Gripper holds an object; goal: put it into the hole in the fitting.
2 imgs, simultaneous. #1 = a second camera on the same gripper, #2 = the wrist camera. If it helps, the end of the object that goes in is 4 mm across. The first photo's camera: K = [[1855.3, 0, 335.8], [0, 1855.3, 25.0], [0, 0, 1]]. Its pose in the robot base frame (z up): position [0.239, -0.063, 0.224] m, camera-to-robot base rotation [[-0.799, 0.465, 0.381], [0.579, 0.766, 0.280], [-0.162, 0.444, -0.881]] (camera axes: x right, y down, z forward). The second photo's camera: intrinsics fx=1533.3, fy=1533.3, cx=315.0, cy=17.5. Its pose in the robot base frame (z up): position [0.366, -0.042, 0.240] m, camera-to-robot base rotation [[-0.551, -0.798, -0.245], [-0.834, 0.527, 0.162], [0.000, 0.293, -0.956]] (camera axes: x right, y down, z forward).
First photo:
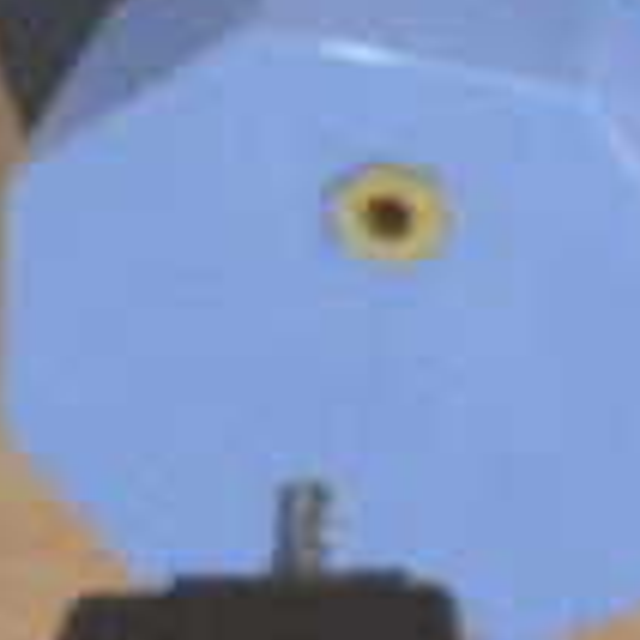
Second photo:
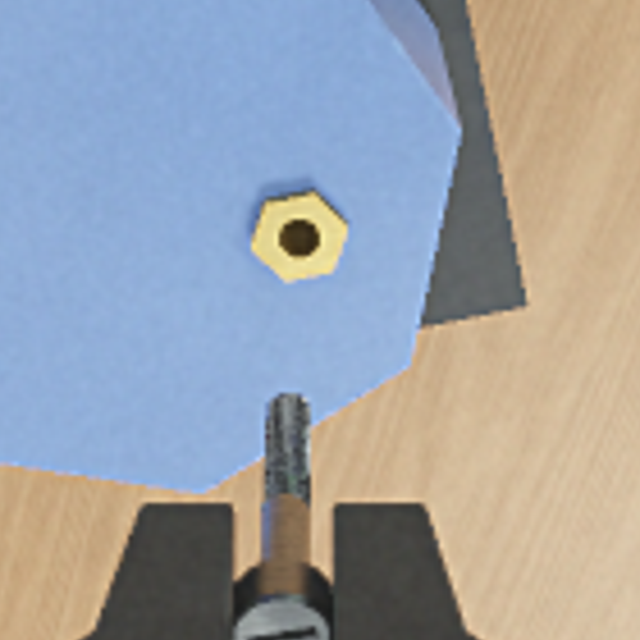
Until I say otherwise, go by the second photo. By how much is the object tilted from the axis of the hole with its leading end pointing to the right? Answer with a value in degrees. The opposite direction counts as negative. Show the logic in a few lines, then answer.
Leading end at (289, 409)
20 mm back along its center line: (283, 578)
If it were straight, that would be at (284, 553)
The difference has a component of 0.1 px to the right
At about 13.36 px/mm, that's 0.1 / 13.36 = 0.0 mm
Its rear end leans asin(0.0 / 20) = 0° that way
Answer: 0
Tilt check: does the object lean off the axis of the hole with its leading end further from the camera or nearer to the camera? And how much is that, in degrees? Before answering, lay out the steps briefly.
Leading end at (289, 409)
20 mm back along its center line: (283, 578)
If it were straight, that would be at (284, 553)
The difference has a component of 26.4 px further from the camera
At about 11.37 px/mm, that's 26.4 / 11.37 = 2.3 mm
Its rear end leans asin(2.3 / 20) = 7° that way, so its leading end points nearer to the camera
Answer: 7 deg nearer
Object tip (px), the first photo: (305, 496)
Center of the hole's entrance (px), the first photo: (387, 218)
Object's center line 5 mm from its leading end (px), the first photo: (301, 544)
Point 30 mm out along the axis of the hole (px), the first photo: (332, 434)
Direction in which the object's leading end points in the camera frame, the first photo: [0.05, -0.45, 0.89]
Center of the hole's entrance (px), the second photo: (299, 238)
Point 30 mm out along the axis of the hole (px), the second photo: (296, 380)
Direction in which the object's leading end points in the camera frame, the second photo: [0.00, -0.40, 0.92]
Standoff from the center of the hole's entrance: 36.4 mm
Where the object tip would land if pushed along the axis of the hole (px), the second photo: (294, 231)
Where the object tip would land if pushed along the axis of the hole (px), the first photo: (377, 223)
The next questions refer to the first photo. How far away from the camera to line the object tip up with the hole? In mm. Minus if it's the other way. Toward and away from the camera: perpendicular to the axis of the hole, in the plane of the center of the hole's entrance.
-0.7
